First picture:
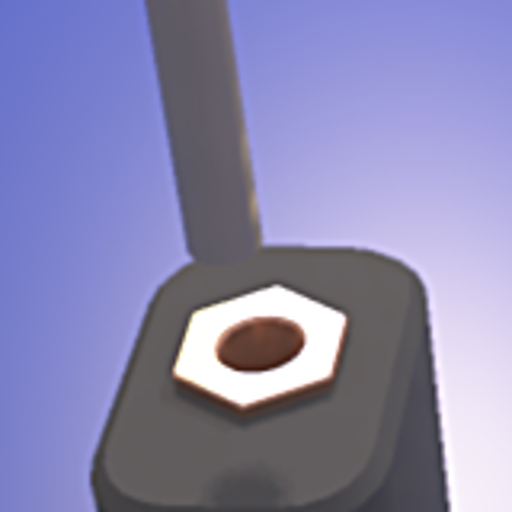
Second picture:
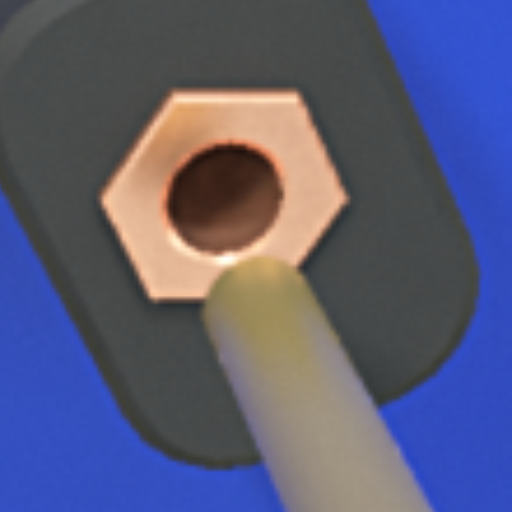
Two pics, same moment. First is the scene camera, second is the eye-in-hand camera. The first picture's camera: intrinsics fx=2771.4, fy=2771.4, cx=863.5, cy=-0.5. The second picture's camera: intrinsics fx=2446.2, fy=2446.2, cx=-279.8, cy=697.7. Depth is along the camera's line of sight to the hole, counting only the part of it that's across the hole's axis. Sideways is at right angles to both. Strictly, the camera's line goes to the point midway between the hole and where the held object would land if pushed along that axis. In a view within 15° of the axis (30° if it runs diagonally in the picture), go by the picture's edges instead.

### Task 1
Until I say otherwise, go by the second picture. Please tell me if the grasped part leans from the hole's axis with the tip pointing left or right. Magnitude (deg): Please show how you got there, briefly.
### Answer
Tip at [256, 307]
30 mm back along its center line: [343, 484]
If it were straight, that would be at [343, 484]
The difference has a component of 0.0 px left
At about 16.38 px/mm, that's 0.0 / 16.38 = 0.0 mm
Its rear end leans asin(0.0 / 30) = 0° that way
Answer: 0 degrees
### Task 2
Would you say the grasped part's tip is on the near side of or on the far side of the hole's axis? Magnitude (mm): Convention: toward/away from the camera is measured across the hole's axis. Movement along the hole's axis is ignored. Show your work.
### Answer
The second picture: tip at [256, 307], hole at [225, 202]
The first picture: tip at [224, 242], hole at [260, 343]
Let g be the gap along the axis, d the offset away from the second picture's camera, and s the offset to the right in the second picture
s ≈ -1.4 mm
In the second picture it looks 7.9 mm out along the axis: 0.38 g + 0.93 d + 0.01 s = 7.9
In the first picture it looks 11.0 mm out along the axis: 0.77 g - 0.61 d - 0.18 s = 11.0
Solving: g = 15.6 mm, d = 2.1 mm
Answer: 2.1 mm to the far side
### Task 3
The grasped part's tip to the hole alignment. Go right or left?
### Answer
Right
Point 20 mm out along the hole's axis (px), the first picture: [237, 196]
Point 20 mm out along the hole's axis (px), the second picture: [273, 295]
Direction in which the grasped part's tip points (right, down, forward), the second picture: [0.01, -0.51, 0.86]
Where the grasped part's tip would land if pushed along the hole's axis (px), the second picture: [220, 233]
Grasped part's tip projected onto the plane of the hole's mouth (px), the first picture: [243, 357]
